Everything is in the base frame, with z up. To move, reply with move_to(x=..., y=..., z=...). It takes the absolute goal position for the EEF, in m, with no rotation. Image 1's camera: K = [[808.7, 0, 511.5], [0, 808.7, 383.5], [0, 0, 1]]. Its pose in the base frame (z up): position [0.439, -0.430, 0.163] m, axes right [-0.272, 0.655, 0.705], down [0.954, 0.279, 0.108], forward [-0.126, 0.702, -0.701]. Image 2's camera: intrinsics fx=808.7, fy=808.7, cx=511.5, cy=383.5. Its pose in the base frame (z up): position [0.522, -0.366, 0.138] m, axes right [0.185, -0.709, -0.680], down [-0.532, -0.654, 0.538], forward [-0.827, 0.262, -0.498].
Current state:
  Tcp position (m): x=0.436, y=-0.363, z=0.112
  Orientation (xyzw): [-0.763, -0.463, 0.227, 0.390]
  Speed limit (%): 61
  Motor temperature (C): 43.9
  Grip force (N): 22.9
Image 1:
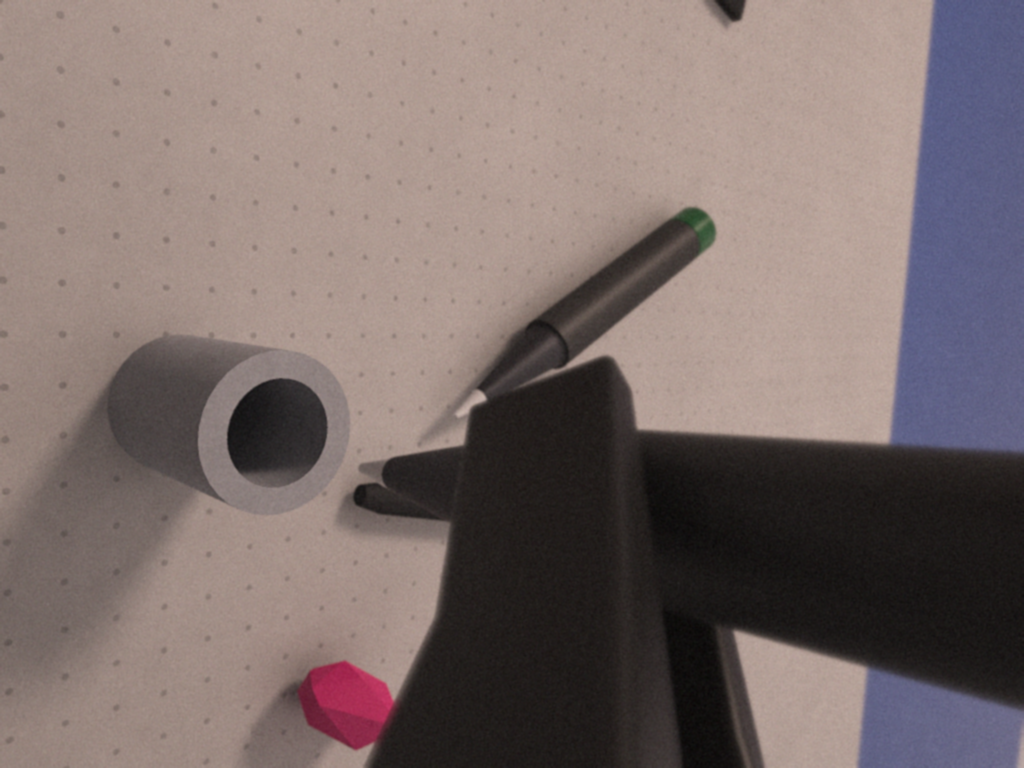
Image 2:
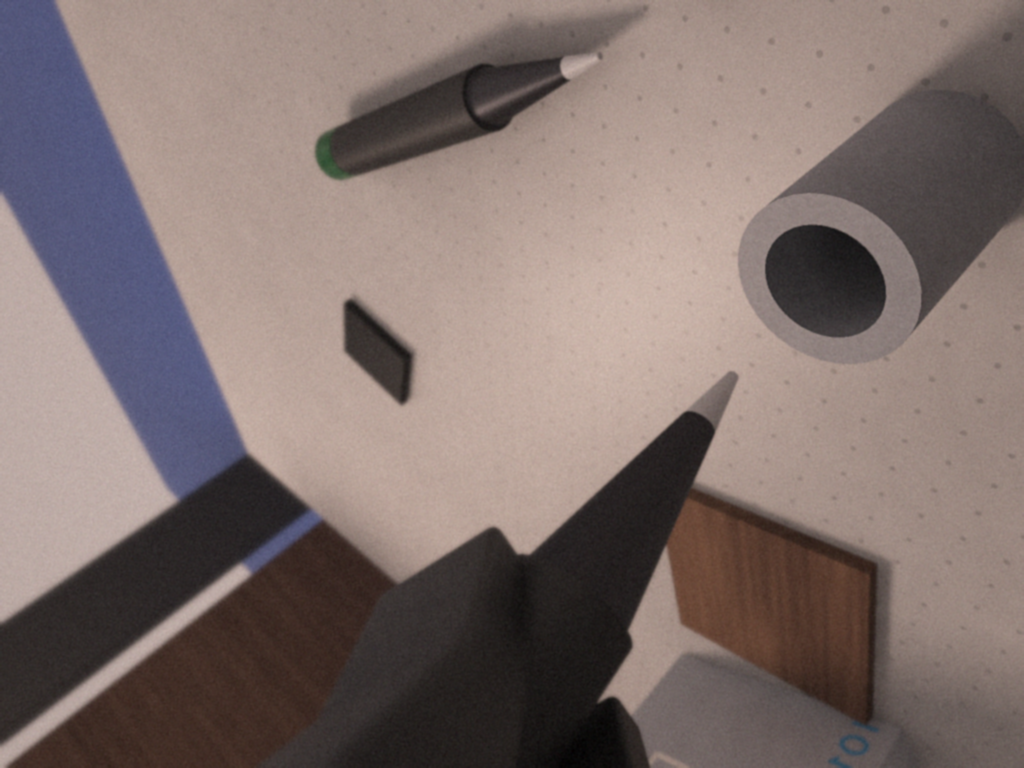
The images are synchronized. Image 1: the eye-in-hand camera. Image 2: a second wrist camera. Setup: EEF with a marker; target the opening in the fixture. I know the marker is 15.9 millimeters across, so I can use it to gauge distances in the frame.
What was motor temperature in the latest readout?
43.9 C

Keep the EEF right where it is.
move_to(x=0.436, y=-0.363, z=0.112)
